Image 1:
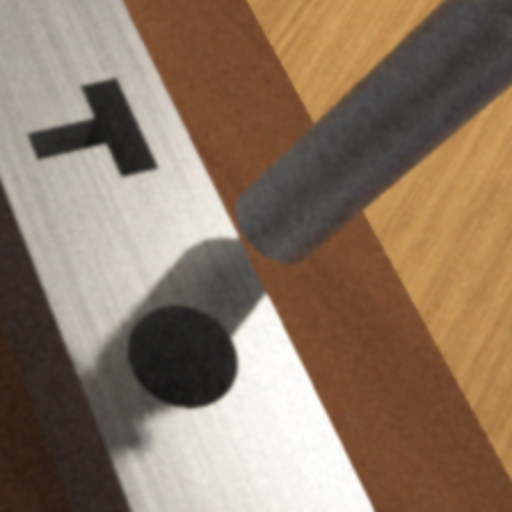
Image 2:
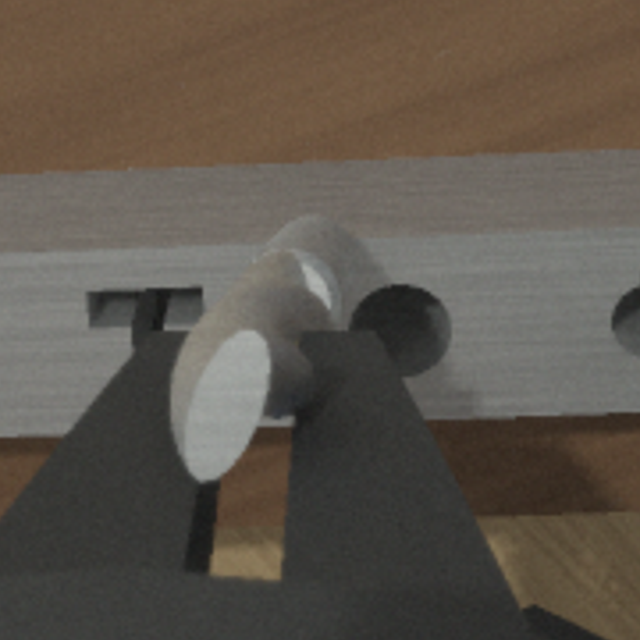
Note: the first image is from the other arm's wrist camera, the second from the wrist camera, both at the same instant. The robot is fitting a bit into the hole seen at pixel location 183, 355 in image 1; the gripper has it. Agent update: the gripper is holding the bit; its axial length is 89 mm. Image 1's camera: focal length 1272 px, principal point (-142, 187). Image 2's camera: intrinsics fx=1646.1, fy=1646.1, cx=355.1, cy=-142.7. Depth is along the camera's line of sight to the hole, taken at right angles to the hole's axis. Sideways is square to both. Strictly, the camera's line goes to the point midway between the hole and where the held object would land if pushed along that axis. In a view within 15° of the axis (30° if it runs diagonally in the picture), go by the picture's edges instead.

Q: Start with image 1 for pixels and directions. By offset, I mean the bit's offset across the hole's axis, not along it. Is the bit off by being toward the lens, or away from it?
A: Away from the lens, 16.9 mm.
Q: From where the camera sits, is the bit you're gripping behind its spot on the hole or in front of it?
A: Behind
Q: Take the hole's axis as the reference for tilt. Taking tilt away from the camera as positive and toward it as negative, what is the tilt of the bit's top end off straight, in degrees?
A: +18°
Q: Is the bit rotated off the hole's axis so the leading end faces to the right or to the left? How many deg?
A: 12 degrees left
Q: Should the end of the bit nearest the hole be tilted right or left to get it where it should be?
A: right
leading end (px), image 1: (268, 230)
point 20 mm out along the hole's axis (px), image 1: (231, 280)
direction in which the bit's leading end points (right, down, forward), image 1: [-0.37, 0.57, 0.73]
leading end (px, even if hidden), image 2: (313, 259)
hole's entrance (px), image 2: (400, 331)
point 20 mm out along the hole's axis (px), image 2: (404, 422)
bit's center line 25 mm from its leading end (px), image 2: (298, 285)
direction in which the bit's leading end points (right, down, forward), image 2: [0.04, 0.13, 0.99]
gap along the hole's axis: 6.1 mm
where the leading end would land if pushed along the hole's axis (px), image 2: (314, 235)
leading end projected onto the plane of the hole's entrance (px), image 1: (252, 254)
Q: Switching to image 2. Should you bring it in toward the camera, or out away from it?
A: Out away from it
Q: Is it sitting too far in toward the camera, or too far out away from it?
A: Too far in toward the camera
